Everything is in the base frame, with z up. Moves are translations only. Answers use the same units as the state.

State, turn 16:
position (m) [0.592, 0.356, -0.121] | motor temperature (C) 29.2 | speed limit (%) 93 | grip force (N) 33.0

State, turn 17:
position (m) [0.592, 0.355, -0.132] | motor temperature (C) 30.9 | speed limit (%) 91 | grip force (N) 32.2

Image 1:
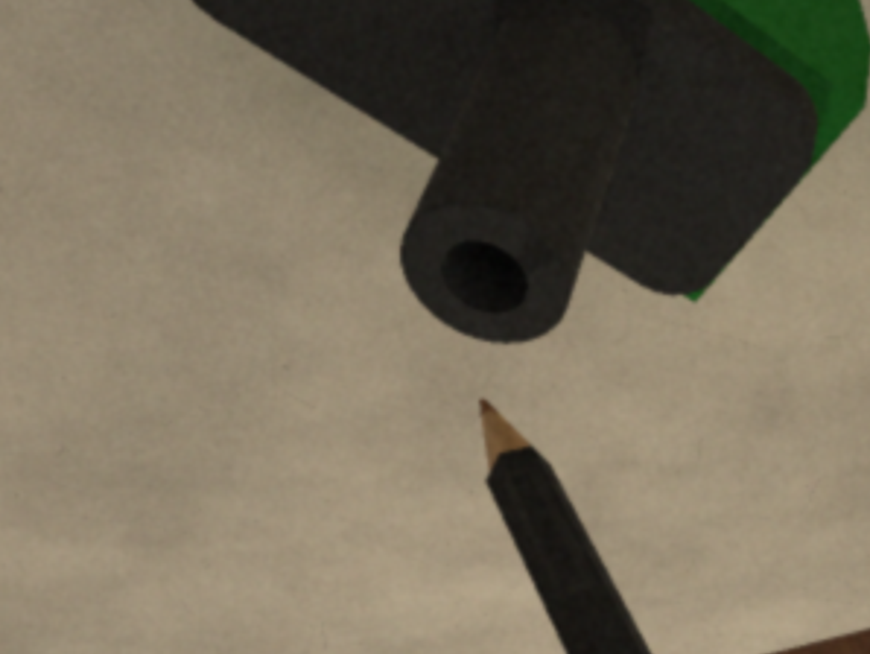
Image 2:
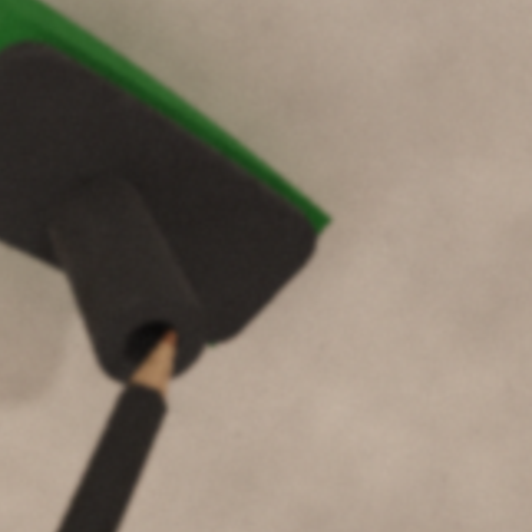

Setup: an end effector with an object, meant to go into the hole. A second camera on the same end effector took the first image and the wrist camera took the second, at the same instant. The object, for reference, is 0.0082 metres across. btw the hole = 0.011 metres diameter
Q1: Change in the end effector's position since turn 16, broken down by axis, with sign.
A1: [0.000, -0.001, -0.011]
